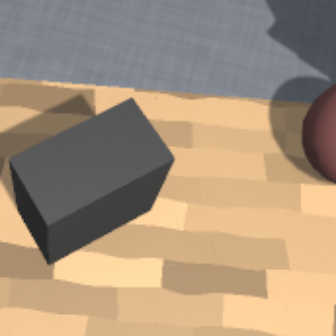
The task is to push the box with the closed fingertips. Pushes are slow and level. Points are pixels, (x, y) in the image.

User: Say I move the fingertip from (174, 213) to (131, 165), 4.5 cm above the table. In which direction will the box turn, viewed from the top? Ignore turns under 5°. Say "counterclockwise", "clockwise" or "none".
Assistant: counterclockwise
